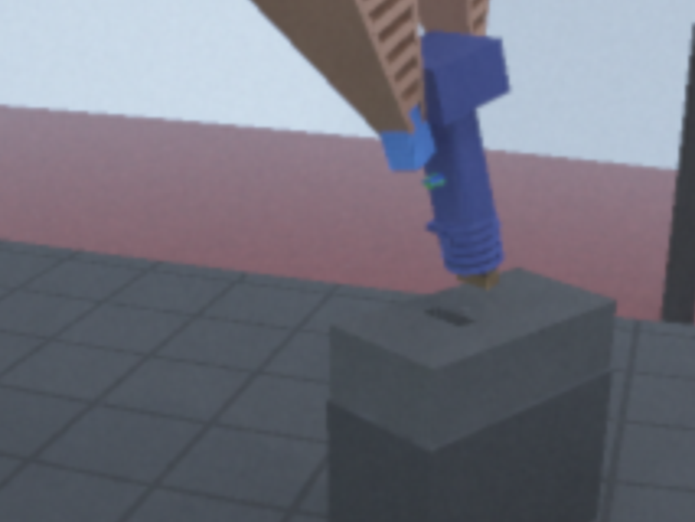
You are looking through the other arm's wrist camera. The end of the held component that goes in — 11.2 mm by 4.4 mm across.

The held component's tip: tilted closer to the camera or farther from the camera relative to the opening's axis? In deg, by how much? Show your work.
If it were straight, the held component would be seen about 71° from end-on
It's seen about 62° from end-on
Its tail end leans 71 - 62 = 9° closer to the camera, so its tip points farther from the camera
Answer: 9° farther
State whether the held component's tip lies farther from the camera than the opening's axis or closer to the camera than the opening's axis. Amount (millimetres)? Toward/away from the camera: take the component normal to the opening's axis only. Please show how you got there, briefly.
Tip at [478, 281], opening at [448, 316]
Gap along the axis ≈ 6.0 mm
Pushed straight in, it lands at [477, 304]
Its miss has a component of 13.5 px farther from the camera
Scale that way ≈ 1.49 px/mm
Offset = 13.5 / 1.49 = 9.1 mm
Answer: 9.1 mm farther
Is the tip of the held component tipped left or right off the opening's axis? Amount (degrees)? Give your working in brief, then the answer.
Tip at [478, 281]
50 mm back along its center line: [439, 85]
If it were straight, that would be at [492, 74]
The difference has a component of 51.5 px left
At about 4.44 px/mm, that's 51.5 / 4.44 = 11.6 mm
Its tail end leans asin(11.6 / 50) = 13° that way, so its tip points right
Answer: 13° right
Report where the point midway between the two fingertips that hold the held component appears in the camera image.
[443, 126]
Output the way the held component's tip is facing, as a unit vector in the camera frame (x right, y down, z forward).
[0.13, 0.88, 0.46]
